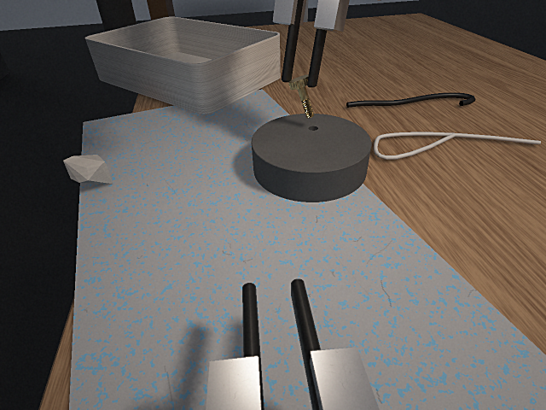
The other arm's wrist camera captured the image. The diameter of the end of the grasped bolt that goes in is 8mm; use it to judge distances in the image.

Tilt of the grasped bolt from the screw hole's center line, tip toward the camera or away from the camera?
toward

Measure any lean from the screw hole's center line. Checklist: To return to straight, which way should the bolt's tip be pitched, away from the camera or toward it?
The tip should be pitched 8.6° away from the camera.

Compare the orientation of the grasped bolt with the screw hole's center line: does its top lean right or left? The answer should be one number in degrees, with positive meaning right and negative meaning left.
-19.0

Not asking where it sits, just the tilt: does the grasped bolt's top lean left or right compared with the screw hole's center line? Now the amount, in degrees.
19.0° left
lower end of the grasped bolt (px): (310, 116)
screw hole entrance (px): (313, 128)
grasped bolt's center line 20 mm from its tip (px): (304, 95)
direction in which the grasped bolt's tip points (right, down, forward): [0.34, 0.83, 0.45]
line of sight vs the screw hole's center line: 63.1°
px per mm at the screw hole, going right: 1.1
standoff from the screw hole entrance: 11 mm
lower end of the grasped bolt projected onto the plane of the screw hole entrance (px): (310, 127)
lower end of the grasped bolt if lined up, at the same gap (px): (313, 117)
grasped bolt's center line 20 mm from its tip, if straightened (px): (311, 95)
